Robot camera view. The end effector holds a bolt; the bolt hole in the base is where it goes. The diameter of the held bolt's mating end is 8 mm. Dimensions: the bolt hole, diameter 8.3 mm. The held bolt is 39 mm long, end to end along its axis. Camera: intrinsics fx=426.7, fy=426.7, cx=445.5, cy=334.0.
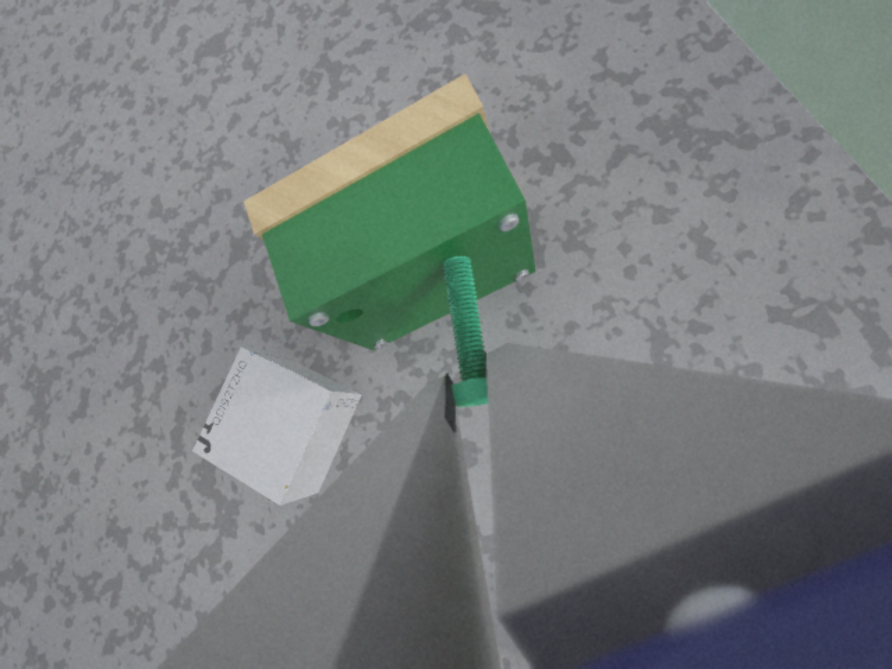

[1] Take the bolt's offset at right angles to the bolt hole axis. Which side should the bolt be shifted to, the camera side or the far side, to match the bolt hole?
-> The far side, 10 mm.

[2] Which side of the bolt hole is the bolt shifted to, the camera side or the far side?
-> The camera side, 10 mm.

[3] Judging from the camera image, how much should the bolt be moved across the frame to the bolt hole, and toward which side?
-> 34 mm toward the left

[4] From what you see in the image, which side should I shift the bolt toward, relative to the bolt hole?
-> The left

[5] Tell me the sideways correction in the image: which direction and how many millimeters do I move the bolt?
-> Left, 34 mm

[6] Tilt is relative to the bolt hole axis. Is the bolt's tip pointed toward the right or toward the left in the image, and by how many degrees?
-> Toward the right, 14.3°

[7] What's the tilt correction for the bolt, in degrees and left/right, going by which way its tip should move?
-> 14.3° left

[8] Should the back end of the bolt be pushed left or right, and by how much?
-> Right, 14.3°
